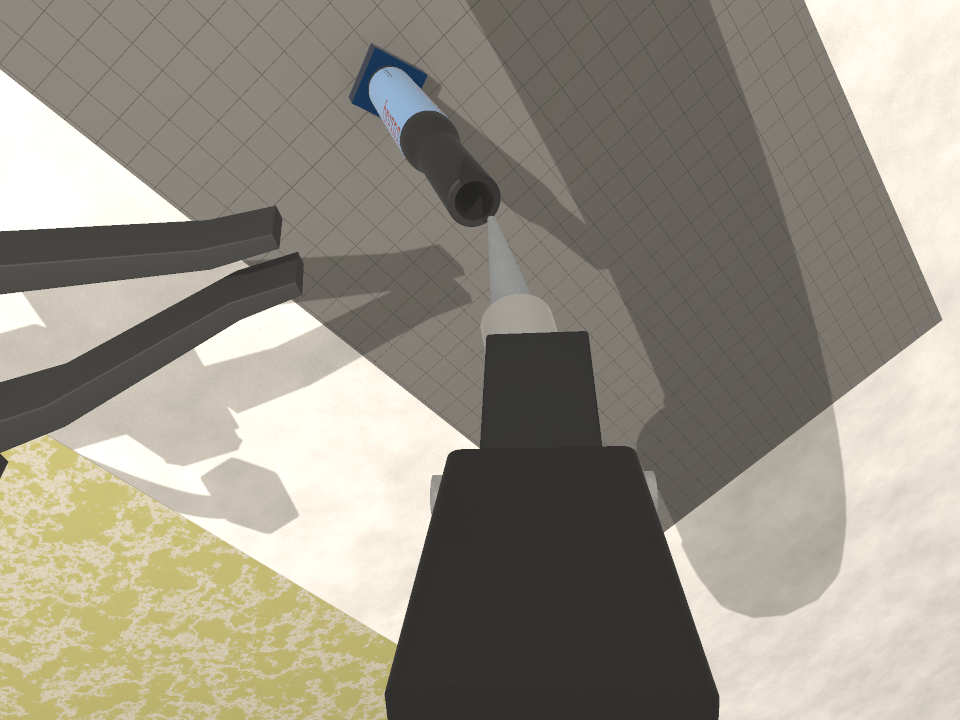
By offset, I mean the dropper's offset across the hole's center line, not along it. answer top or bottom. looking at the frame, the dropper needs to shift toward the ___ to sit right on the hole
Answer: top
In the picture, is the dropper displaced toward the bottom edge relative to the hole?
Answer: Yes
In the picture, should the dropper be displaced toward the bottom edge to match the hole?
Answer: No
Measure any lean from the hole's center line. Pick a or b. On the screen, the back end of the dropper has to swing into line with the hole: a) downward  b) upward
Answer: b
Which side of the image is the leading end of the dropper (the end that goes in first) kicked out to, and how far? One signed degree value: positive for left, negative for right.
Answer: -8°
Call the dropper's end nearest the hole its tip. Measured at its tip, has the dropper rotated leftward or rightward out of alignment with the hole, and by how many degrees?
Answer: Rightward, 8°
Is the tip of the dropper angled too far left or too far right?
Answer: Too far right
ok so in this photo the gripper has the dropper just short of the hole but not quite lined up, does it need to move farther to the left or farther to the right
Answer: farther to the left
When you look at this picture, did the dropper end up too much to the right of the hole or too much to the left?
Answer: right
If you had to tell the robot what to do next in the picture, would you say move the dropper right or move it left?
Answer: I'd say move it left.
